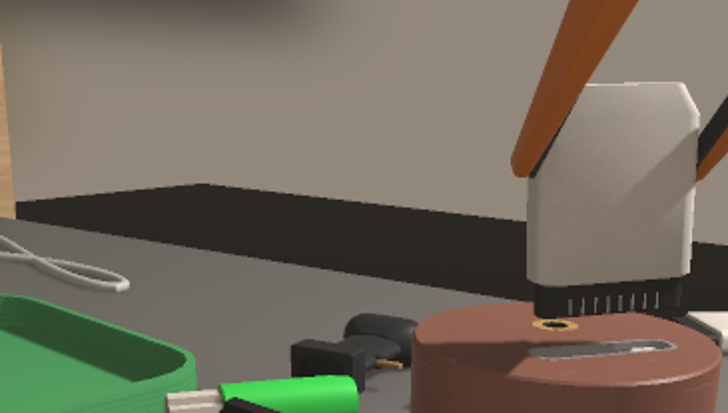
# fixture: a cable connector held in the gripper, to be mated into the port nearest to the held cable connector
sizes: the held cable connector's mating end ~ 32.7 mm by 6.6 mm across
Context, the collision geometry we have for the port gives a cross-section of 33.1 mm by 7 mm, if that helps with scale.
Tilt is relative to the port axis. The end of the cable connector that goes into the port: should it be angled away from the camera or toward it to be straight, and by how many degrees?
Toward the camera, 1.6°

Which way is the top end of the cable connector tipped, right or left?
It's tipped left.

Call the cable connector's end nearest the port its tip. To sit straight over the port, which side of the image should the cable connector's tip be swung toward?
Left
